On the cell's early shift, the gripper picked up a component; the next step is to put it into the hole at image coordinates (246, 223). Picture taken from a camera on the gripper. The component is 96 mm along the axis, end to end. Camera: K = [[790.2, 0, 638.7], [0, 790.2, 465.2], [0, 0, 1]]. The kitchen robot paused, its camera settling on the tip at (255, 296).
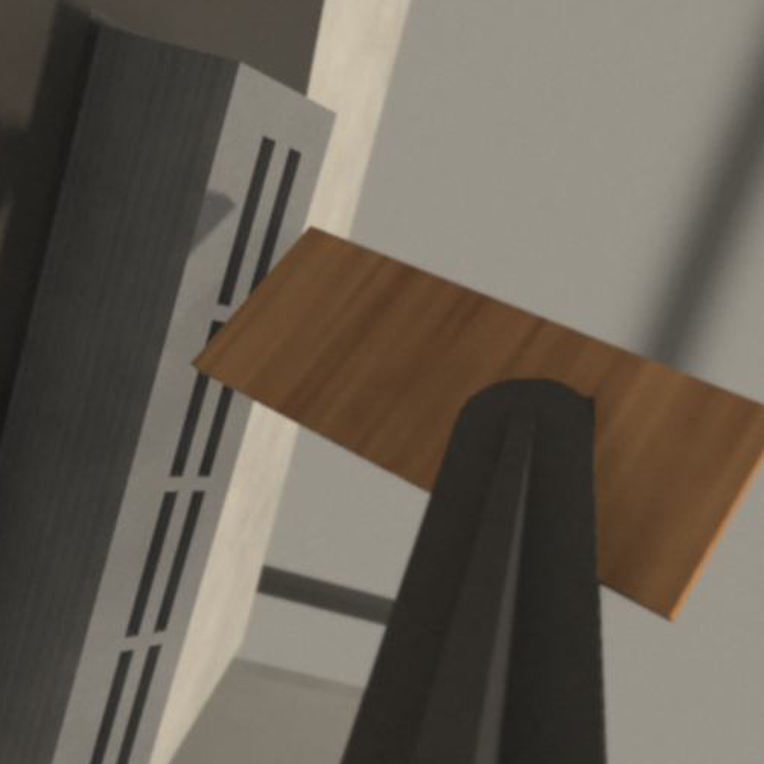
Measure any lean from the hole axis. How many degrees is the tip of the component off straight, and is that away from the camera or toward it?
3°, toward the camera

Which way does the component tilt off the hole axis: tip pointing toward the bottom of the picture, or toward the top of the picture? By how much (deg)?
0°

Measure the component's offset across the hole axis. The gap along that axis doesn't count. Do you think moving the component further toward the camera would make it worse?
Yes

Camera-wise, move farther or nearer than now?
Farther

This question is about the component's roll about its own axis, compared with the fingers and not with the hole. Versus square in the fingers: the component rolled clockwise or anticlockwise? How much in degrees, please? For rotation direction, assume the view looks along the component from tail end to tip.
anticlockwise, 20°

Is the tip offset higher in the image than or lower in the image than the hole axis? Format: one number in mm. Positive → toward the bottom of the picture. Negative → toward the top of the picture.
11.8

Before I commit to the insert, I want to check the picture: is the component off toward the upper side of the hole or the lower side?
It's off toward the lower side in the picture.

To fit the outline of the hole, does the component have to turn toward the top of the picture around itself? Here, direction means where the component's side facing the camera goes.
no

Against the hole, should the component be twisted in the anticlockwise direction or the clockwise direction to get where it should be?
anticlockwise

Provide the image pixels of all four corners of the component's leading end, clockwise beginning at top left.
(309, 225), (316, 234), (198, 371), (189, 363)

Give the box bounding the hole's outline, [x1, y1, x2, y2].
[216, 135, 276, 307]

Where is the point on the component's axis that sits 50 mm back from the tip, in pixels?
(468, 393)

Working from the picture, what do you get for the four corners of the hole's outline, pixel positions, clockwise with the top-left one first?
(263, 135), (276, 141), (229, 307), (216, 304)

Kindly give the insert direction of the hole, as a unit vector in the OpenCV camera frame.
[-0.83, -0.37, 0.41]

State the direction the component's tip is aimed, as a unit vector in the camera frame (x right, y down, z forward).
[-0.85, -0.39, 0.37]

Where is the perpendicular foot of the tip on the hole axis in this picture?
(304, 246)

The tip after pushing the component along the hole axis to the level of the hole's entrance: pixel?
(198, 270)
